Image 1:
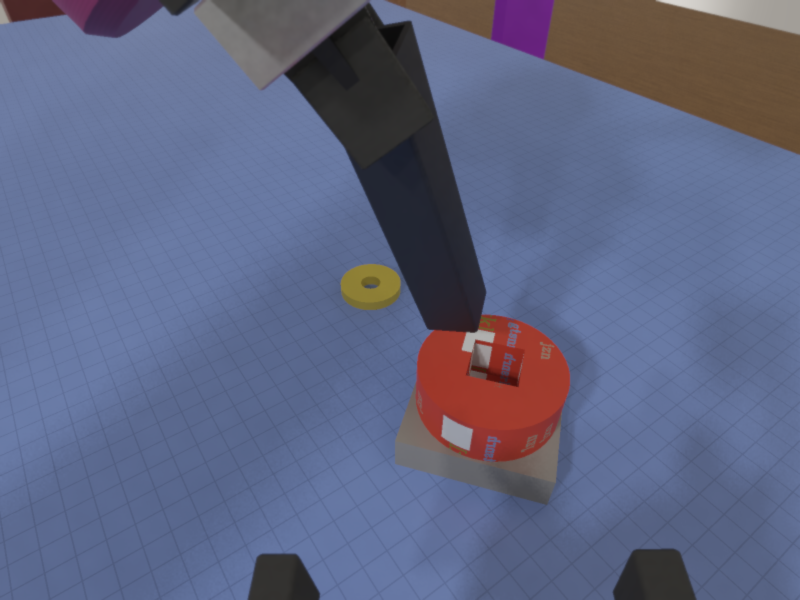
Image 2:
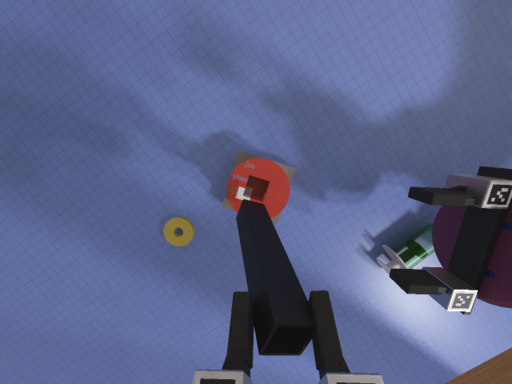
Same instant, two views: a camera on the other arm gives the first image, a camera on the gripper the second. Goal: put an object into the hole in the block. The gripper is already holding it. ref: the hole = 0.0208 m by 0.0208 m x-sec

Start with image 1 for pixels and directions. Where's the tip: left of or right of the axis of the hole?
Left

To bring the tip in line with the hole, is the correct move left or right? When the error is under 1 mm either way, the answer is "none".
Right

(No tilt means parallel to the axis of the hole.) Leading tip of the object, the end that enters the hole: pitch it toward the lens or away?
Toward the lens

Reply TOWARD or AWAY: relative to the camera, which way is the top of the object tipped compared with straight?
TOWARD

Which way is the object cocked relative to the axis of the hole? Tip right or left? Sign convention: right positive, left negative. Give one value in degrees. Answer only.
14.7

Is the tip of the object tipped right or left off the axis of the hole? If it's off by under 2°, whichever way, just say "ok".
Right

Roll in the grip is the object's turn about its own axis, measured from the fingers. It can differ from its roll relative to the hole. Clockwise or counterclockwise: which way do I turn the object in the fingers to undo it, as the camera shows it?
counterclockwise
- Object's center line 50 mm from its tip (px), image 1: [422, 216]
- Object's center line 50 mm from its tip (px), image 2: [262, 250]
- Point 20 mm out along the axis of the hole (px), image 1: [502, 326]
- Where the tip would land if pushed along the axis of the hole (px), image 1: [452, 352]
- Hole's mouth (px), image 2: [256, 188]

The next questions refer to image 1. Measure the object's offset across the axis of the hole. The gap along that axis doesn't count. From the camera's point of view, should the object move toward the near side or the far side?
Toward the near side.

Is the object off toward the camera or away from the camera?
away from the camera
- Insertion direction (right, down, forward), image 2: [0.00, -0.14, 0.99]
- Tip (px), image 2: [250, 211]
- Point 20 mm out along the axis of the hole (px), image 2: [256, 190]
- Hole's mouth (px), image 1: [495, 362]
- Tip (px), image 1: [456, 309]
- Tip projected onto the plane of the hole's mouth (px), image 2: [250, 206]
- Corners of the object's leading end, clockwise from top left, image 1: [437, 287], [487, 289], [477, 333], [425, 329]
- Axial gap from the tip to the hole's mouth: 0.024 m
